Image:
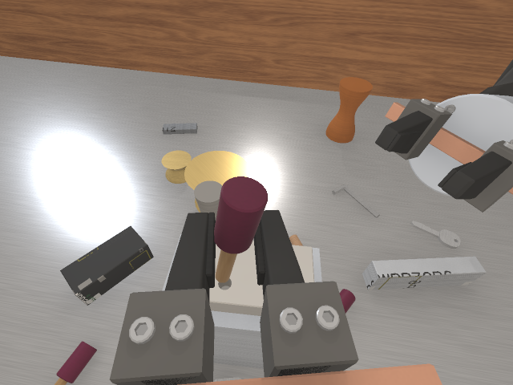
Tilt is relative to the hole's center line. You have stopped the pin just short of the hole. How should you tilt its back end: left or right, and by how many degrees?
Left, 10°
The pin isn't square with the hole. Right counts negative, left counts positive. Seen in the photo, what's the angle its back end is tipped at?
-10°
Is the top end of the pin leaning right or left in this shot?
Right.
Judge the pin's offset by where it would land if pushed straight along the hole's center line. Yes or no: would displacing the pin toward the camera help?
No
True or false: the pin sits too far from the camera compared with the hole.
False
